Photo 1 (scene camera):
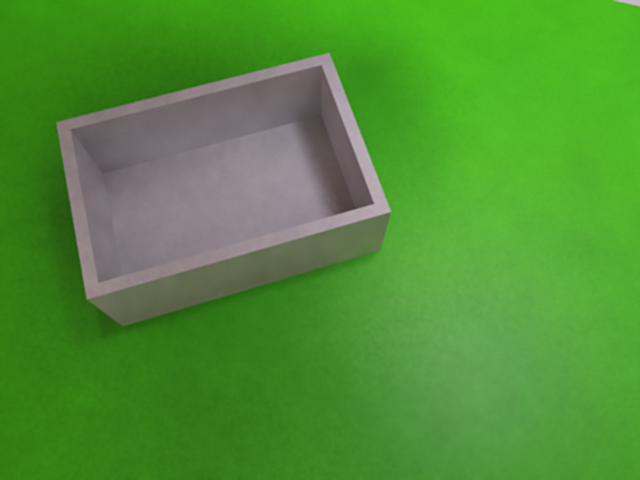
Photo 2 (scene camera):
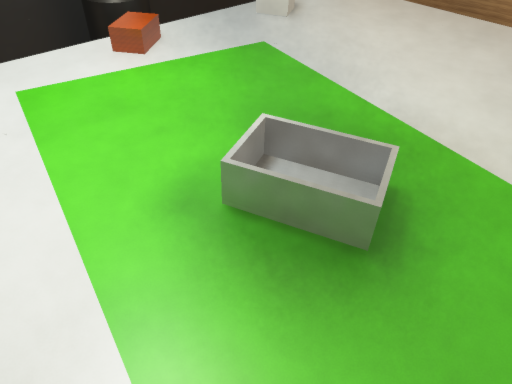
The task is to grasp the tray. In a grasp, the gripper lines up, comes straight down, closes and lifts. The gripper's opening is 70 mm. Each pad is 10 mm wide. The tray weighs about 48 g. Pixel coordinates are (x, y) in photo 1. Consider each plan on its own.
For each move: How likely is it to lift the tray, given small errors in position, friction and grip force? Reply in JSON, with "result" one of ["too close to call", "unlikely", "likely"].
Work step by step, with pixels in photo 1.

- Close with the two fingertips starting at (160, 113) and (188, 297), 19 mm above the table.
Way in: clear.
The fingers overlap it by 15 mm from their tips.
Width at the pads: 62 mm
Once gripped, the pads press on it about 5° from head-on.
Weight: about 48 g
Center of mass: (227, 194), 18 mm horizontally from the middle of where it's gripped
The pads can hold that.
Answer: {"result": "likely"}

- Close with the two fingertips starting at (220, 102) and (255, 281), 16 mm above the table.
Way in: clear.
The fingers overlap it by 17 mm from their tips.
Width at the pads: 63 mm
Once gripped, the pads press on it about 5° from head-on.
Weight: about 48 g
Center of mass: (227, 194), 4 mm horizontally from the middle of where it's gripped
The pads can hold that.
Answer: {"result": "likely"}

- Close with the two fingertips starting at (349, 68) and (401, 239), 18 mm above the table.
Way in: clear.
The fingers overlap it by 16 mm from their tips.
They meet a corner or a slope.
That's too steep for friction to hold.
Answer: {"result": "unlikely"}

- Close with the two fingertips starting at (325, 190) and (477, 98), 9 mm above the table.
Way in: clear.
The fingers overlap it by 25 mm from their tips.
Width at the pads: 6 mm
Once gripped, the pads press on it head-on.
Weight: about 48 g
Center of mass: (227, 194), 45 mm horizontally from the middle of where it's gripped
The pads can hold that.
Answer: {"result": "likely"}

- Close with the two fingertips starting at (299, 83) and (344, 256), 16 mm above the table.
Way in: clear.
The fingers overlap it by 18 mm from their tips.
Width at the pads: 63 mm
Once gripped, the pads press on it about 5° from head-on.
Weight: about 48 g
Center of mass: (227, 194), 34 mm horizontally from the middle of where it's gripped
The pads can hold that.
Answer: {"result": "likely"}
